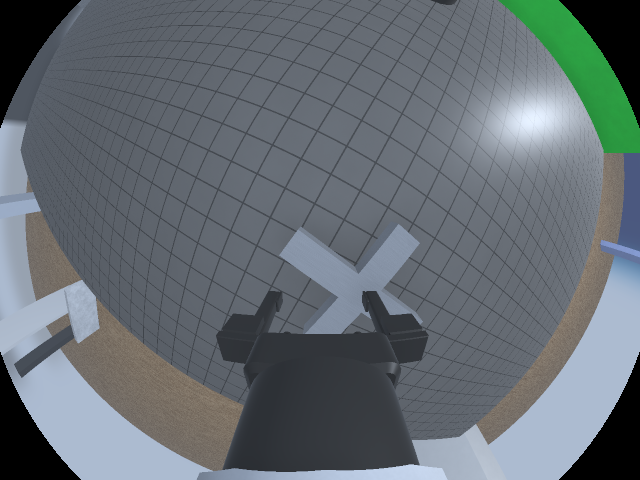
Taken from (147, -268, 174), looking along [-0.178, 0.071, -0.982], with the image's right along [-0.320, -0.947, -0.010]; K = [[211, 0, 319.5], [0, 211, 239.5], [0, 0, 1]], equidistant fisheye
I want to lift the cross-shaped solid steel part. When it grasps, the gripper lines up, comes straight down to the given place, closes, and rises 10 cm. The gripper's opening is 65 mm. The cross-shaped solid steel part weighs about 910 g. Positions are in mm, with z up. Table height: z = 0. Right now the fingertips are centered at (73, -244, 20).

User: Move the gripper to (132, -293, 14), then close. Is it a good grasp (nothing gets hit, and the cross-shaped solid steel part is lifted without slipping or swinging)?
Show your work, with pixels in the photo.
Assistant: Open fingertips: (316, 207) and (398, 208)
Their height above the table: 14 mm
Way in: clear.
Between the pads: nothing. They close 7 mm to the side of it.
Answer: No

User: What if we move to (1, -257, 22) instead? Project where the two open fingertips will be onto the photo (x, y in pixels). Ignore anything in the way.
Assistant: (325, 357) and (392, 353)

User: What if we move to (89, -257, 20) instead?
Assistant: (290, 275) and (373, 274)

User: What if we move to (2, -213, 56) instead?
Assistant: (275, 390) and (351, 392)
